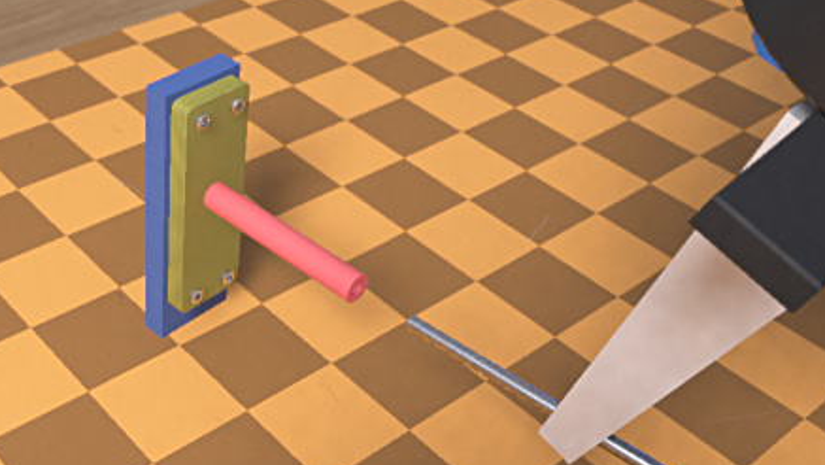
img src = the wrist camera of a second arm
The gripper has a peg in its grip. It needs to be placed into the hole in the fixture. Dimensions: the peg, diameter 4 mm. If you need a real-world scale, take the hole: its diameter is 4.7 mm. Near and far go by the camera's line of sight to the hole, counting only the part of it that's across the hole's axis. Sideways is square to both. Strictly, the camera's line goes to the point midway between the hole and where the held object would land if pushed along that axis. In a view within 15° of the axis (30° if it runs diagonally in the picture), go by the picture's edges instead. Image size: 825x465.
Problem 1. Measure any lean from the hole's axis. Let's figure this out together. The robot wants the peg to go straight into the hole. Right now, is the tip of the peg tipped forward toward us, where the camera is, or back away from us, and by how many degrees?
Forward toward us, 5 degrees.
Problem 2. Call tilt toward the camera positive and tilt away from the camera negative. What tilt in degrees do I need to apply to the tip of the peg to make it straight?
-5°
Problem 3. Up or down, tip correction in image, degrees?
Up 2°
